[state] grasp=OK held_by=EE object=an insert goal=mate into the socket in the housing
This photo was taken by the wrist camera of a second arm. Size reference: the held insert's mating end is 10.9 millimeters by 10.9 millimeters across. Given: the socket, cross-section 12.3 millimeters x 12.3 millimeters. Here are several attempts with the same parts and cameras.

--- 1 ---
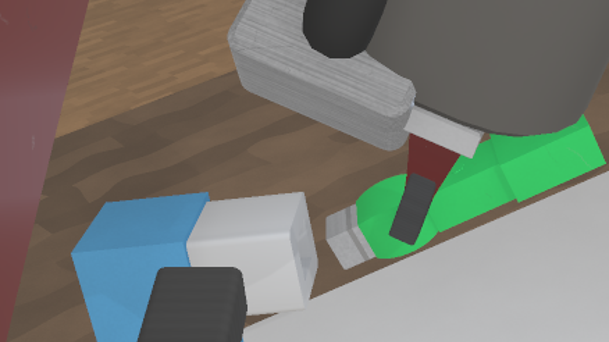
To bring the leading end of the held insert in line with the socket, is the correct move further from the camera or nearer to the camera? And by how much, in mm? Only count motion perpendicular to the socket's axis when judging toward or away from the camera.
2.1 mm further

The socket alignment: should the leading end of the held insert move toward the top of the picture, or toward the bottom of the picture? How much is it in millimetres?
0.8 mm down

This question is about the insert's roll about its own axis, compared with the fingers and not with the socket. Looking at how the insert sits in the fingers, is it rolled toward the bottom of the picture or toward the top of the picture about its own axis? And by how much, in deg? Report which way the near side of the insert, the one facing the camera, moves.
5 deg down

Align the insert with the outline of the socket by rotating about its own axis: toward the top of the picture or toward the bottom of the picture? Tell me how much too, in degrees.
6 deg up

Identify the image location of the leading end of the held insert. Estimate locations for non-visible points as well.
(334,243)

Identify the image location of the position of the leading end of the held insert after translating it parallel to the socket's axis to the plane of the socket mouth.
(302,246)

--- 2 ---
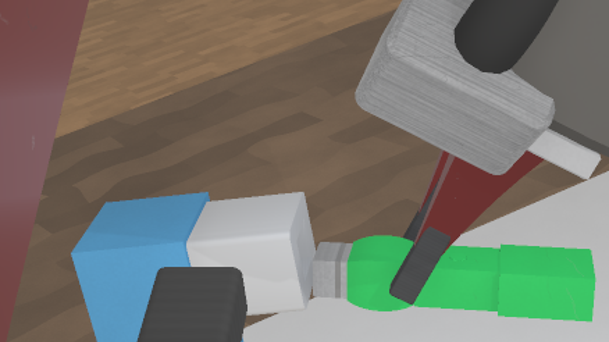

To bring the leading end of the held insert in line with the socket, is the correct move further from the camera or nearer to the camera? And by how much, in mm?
2.7 mm nearer

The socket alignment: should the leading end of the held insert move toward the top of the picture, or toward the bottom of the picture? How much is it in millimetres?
5.4 mm up

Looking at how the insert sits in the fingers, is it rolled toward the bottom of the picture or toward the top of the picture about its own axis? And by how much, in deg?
0 deg

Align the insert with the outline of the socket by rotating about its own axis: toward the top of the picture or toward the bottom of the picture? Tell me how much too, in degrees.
4 deg down

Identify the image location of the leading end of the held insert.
(316,268)

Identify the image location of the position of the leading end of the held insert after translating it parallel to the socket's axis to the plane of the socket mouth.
(308,269)

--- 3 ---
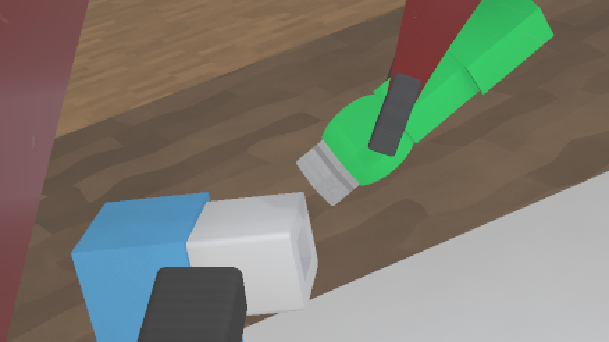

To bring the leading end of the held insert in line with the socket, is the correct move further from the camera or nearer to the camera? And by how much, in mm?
9.5 mm further

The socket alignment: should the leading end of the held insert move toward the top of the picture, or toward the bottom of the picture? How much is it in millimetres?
16.8 mm down

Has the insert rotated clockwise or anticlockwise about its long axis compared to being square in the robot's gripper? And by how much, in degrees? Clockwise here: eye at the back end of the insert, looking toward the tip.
32 deg anticlockwise

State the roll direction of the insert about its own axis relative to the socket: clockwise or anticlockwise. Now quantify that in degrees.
27 deg anticlockwise

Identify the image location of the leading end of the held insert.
(313,184)

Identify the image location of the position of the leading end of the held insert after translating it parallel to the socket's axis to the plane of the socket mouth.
(291,187)

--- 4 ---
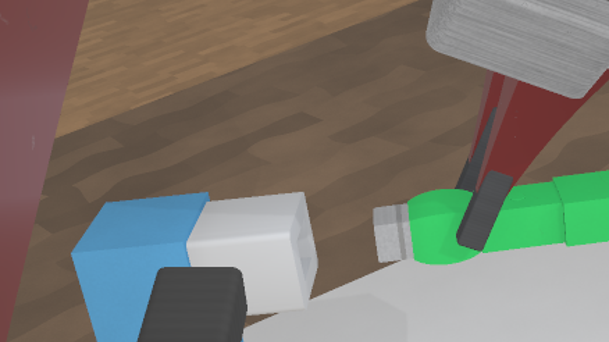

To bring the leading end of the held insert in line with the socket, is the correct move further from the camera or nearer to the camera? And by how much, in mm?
1.7 mm further

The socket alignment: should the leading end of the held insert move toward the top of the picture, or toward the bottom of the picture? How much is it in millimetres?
2.0 mm down

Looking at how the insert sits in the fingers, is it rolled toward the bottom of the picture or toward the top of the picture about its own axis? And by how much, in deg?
0 deg

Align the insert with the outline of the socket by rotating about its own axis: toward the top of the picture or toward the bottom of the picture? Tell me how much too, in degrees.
2 deg down

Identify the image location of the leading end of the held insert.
(375,235)

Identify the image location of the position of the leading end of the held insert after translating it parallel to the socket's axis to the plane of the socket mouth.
(302,242)

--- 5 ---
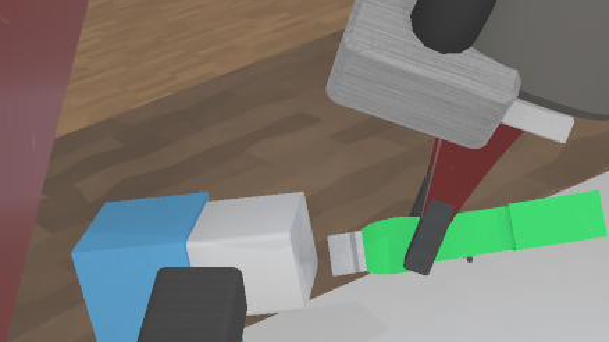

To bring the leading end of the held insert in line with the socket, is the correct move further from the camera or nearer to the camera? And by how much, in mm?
5.6 mm nearer

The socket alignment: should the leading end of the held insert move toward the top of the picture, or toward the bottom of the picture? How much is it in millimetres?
2.4 mm up

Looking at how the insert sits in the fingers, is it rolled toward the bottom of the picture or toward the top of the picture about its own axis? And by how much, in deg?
30 deg up

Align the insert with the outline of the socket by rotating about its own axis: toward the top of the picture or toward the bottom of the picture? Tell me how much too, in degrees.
30 deg down

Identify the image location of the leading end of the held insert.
(331,255)

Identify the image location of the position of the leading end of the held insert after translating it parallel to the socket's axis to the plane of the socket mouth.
(309,257)

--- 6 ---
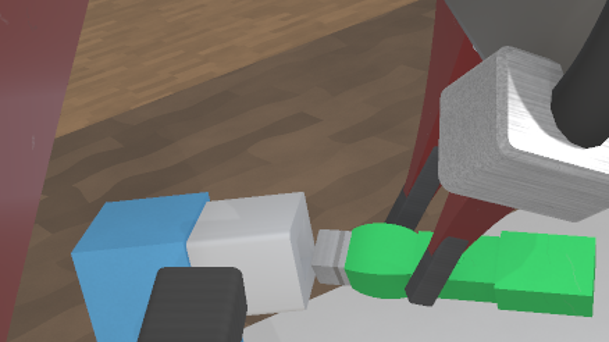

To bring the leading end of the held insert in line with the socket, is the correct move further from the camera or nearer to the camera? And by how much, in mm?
3.6 mm nearer

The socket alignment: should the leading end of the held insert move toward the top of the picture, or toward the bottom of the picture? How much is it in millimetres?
2.2 mm up

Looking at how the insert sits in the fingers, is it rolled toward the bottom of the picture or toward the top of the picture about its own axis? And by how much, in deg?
21 deg down

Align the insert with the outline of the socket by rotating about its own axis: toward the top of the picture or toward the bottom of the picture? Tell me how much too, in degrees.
31 deg up

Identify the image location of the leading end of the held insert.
(318,256)

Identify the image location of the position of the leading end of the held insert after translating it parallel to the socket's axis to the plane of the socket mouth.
(308,257)

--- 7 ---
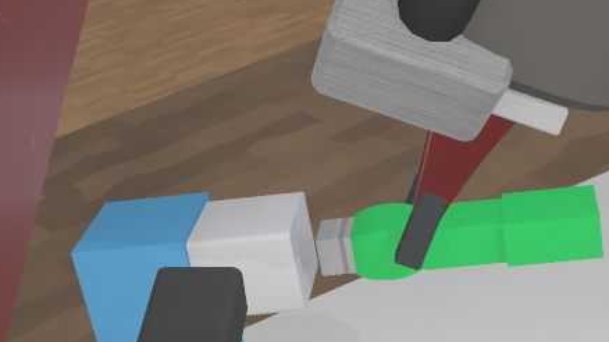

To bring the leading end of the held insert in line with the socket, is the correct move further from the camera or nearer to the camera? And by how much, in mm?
0.0 mm

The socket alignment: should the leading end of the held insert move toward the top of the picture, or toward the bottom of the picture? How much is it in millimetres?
0.0 mm

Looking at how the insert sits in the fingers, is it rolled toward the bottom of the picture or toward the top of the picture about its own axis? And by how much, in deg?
0 deg

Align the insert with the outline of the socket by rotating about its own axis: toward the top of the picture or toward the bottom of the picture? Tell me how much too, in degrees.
0 deg

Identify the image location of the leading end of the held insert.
(321,247)

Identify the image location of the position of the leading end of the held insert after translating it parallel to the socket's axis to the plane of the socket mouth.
(304,249)

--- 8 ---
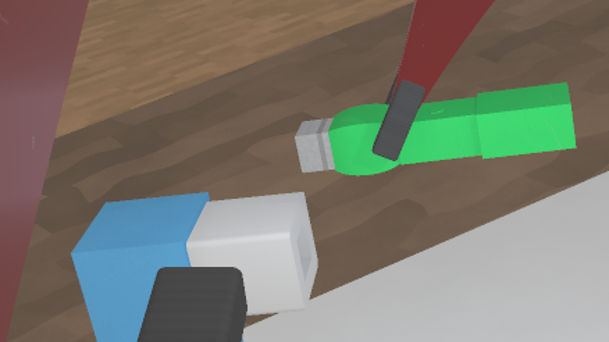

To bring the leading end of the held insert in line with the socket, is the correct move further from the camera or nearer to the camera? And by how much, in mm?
2.9 mm nearer

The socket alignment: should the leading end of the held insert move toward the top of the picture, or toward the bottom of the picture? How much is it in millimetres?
27.7 mm down

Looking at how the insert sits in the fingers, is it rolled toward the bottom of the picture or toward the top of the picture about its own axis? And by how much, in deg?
0 deg

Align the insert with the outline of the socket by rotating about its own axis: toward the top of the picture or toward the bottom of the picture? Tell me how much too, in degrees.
3 deg down

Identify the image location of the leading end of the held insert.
(301,147)

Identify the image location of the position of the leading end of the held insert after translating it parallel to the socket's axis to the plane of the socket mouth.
(298,147)
